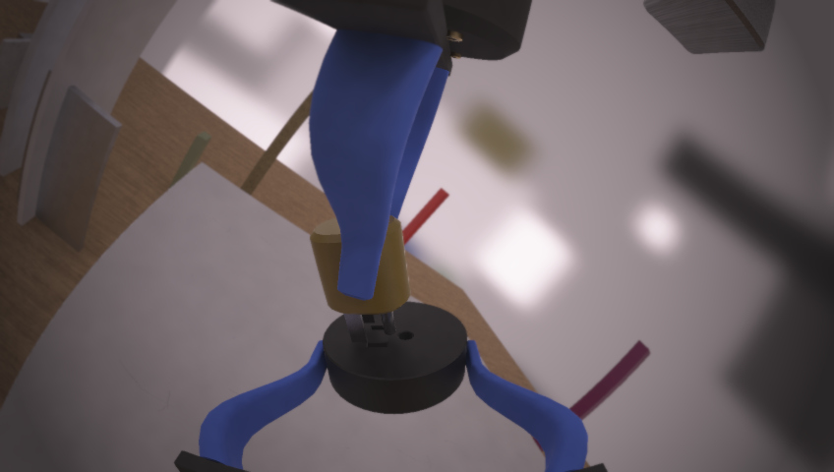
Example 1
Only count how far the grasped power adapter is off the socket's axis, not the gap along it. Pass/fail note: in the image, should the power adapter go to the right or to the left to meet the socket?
To the right

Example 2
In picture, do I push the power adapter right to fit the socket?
Yes

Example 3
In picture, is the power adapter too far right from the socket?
No

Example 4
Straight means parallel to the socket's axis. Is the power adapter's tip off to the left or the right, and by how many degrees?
The right, 6°

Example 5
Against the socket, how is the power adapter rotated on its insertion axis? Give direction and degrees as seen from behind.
Clockwise 9°

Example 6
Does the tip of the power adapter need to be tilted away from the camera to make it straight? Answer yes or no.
no
